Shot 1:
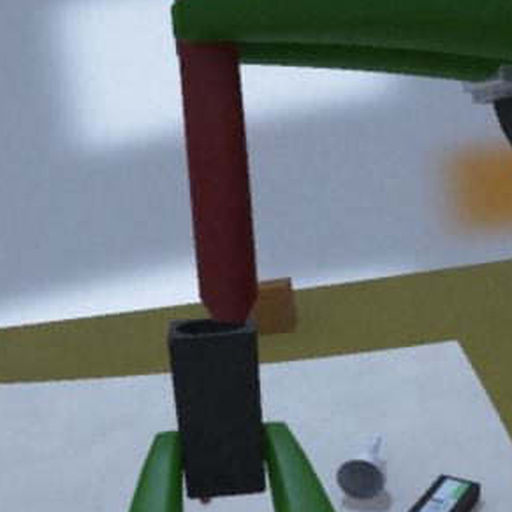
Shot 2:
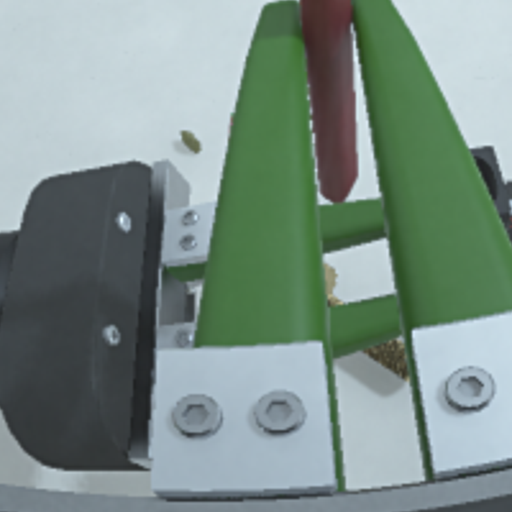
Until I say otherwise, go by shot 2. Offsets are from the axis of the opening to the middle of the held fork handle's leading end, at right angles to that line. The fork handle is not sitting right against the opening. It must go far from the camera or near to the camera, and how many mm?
Far from the camera, by 7.6 mm.
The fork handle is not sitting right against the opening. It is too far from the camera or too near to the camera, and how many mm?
Too near to the camera, by 7.6 mm.
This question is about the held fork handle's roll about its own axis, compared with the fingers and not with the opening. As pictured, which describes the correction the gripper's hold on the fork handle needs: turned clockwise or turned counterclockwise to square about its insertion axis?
It needs to be turned counterclockwise.
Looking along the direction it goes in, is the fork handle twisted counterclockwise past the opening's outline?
No.
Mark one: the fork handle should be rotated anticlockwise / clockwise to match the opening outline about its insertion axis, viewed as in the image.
anticlockwise
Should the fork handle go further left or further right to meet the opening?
right
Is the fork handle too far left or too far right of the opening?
left
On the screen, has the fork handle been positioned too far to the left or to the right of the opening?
It has been positioned too far to the left.
